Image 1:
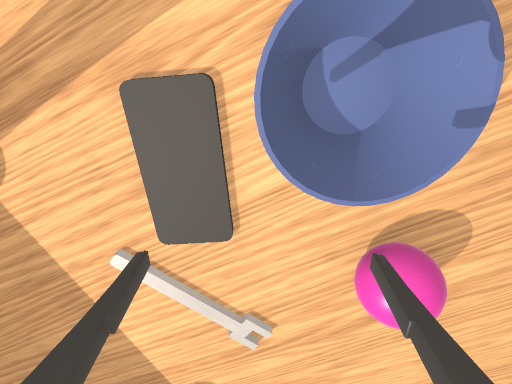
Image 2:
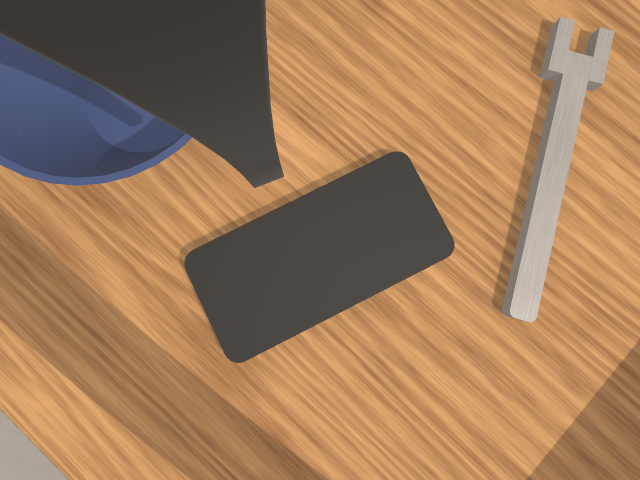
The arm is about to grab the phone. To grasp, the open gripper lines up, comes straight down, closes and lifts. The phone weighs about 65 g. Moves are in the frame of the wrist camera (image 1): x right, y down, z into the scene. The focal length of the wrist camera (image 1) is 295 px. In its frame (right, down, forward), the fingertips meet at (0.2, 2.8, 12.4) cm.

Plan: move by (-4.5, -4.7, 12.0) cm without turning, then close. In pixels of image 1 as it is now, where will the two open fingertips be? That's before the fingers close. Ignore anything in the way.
(147, 168) and (260, 169)

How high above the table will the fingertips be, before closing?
0.3 cm

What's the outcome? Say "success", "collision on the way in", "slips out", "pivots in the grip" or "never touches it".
collision on the way in
